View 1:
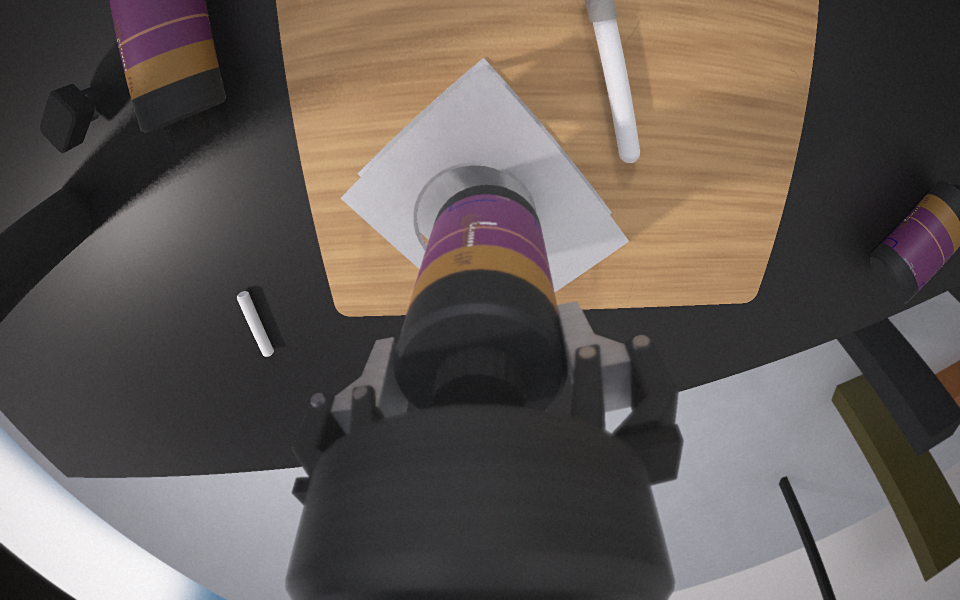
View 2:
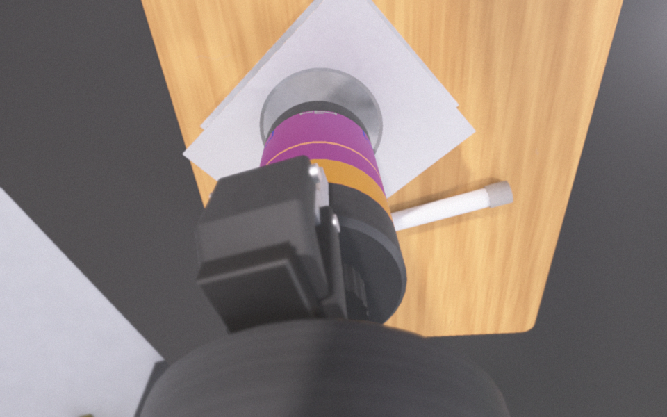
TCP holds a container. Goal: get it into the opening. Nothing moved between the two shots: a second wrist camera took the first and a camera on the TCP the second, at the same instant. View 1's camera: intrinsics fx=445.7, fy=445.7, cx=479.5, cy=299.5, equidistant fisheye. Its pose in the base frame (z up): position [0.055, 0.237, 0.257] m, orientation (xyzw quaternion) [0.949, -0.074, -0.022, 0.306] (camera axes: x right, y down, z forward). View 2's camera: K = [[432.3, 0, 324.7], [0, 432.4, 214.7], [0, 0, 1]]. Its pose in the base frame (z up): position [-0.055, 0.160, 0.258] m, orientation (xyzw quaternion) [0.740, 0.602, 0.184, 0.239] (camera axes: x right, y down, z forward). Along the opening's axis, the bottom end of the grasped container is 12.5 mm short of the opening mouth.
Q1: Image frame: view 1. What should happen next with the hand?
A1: Swing the container's tail end 2° right and 2° away from the camera, pivoting on its leading end. Move the container 0.6 cm left. Then guide it straight in.
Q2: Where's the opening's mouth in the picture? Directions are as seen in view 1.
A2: (474, 221)
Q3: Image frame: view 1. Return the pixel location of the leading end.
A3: (487, 234)
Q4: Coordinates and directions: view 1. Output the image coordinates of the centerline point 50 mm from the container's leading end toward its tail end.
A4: (484, 285)
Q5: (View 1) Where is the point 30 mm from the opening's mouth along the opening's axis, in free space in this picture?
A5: (474, 248)
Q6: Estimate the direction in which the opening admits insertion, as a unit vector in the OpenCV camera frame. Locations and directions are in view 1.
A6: [0.00, -0.58, 0.81]
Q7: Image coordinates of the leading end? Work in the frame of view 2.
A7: (318, 151)
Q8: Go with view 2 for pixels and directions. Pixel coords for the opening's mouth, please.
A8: (321, 130)
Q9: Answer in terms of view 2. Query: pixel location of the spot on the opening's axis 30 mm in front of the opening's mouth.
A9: (319, 155)
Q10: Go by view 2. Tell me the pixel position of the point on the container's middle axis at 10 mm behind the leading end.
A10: (318, 159)
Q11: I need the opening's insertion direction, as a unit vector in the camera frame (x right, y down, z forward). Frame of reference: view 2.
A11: [0.02, -0.57, 0.82]
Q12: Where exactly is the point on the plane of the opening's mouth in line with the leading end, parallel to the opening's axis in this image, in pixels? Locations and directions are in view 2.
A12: (318, 141)
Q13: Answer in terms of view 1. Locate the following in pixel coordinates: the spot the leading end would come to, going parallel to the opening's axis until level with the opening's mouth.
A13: (487, 223)
